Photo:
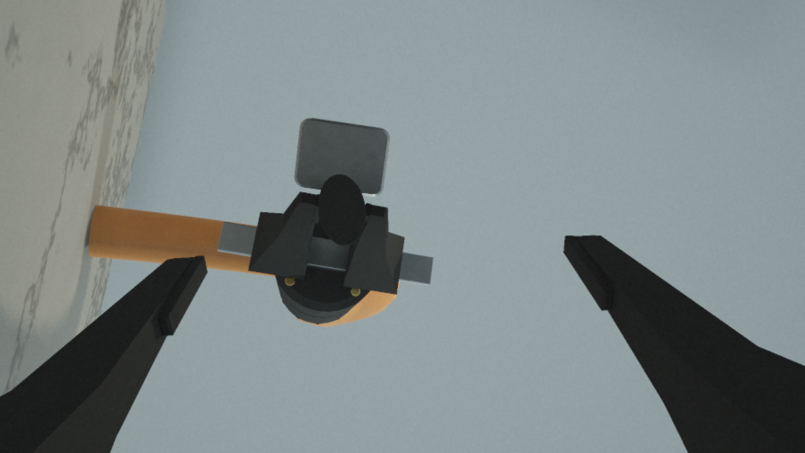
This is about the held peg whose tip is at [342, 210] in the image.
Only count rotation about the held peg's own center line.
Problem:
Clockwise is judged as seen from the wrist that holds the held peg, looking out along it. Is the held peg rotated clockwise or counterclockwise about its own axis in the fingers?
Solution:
clockwise
